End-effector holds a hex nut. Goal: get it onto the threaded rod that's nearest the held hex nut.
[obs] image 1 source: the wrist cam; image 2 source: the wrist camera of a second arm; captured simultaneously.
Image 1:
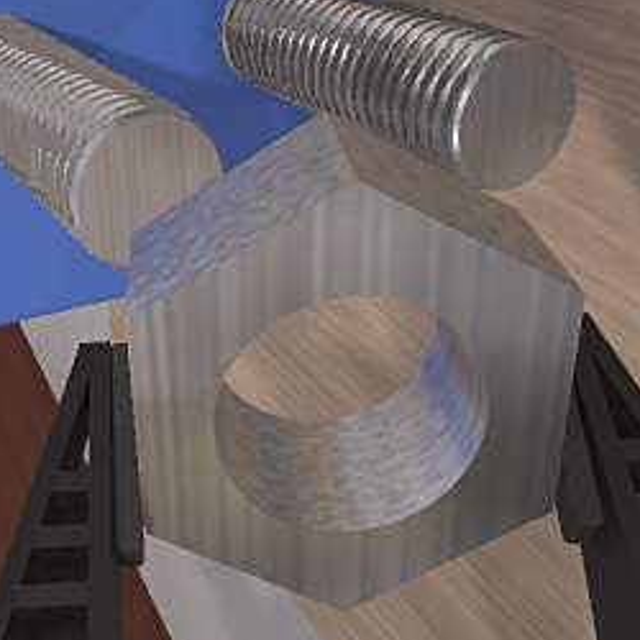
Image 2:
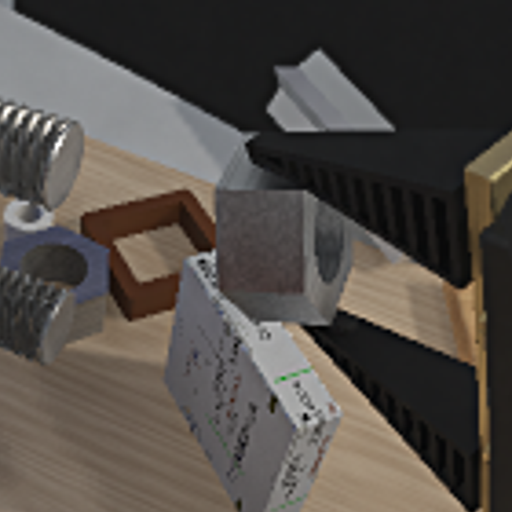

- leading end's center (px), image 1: [321, 321]
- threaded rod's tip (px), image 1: [151, 193]
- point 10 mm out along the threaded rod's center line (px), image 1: [180, 215]
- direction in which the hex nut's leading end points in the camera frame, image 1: [0.00, -0.53, 0.85]
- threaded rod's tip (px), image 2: [66, 167]
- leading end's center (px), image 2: [247, 228]
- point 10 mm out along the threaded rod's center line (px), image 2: [103, 179]
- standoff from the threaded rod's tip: 4.7 cm
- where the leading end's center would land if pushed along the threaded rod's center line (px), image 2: [66, 168]
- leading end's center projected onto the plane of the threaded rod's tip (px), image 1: [153, 193]
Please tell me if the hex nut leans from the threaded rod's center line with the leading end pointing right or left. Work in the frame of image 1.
right
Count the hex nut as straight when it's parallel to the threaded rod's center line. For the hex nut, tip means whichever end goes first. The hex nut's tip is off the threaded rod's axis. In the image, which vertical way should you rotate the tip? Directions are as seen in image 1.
Down
